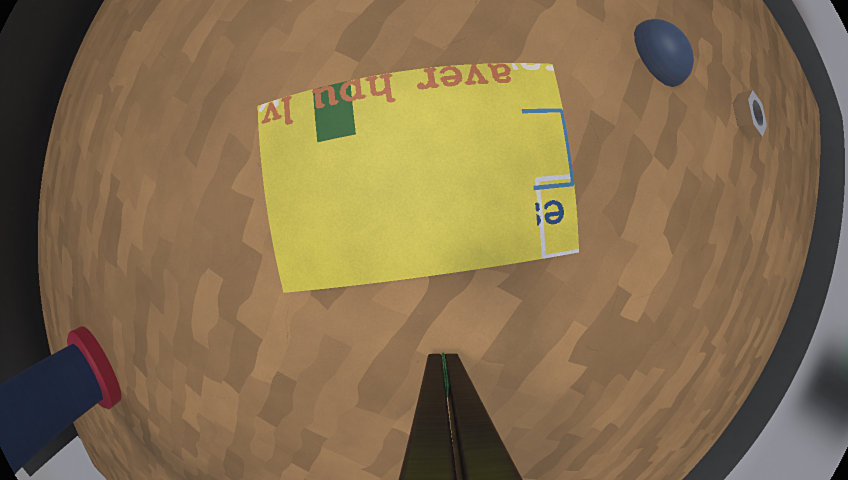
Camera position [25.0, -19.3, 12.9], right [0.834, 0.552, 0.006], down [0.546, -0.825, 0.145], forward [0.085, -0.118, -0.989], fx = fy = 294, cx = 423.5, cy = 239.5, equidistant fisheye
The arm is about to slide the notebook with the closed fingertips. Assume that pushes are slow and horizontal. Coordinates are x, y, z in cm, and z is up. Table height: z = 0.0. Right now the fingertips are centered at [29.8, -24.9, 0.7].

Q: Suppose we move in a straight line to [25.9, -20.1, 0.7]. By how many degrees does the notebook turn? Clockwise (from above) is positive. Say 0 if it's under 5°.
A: 0

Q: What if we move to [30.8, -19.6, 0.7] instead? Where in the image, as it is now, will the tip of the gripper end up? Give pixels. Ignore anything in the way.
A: [526, 277]
